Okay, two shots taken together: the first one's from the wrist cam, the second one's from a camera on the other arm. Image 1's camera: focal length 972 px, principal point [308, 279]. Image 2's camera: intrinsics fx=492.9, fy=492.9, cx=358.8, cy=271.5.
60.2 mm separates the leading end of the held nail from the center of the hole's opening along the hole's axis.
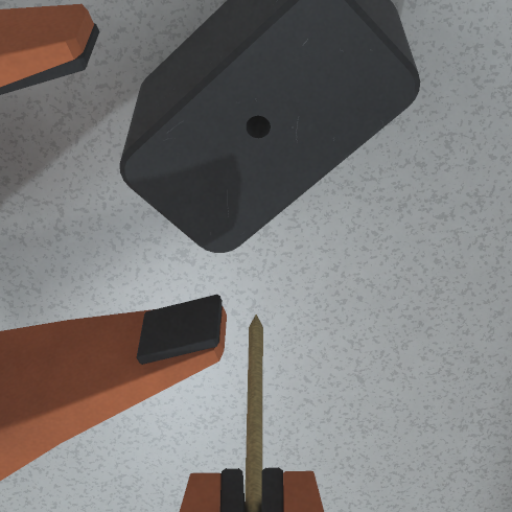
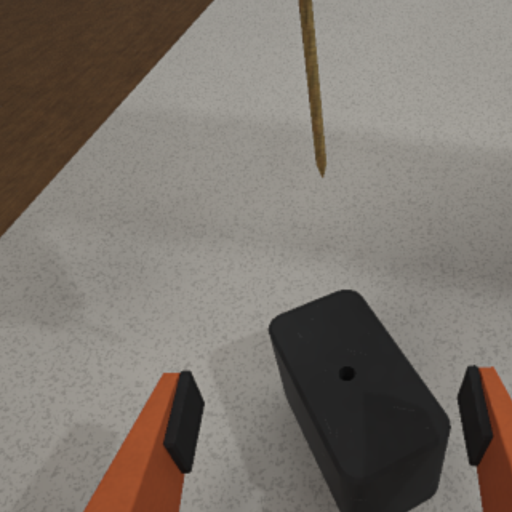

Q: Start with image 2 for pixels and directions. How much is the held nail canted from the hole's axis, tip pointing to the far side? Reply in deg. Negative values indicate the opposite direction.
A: 0.0
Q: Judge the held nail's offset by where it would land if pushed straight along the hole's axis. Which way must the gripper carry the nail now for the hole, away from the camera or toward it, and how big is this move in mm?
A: Toward the camera, 0.6 mm.
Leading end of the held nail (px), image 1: [256, 315]
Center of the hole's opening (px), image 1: [258, 127]
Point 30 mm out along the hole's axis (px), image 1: [256, 208]
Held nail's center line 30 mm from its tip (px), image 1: [253, 483]
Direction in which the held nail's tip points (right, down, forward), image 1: [-0.04, -0.56, 0.83]
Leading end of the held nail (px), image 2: [322, 177]
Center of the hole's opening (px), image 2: [346, 373]
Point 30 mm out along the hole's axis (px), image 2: [340, 296]
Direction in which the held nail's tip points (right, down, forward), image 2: [0.03, 0.70, 0.71]
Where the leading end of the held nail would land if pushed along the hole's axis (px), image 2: [342, 372]
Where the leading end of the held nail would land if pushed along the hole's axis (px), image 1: [258, 120]
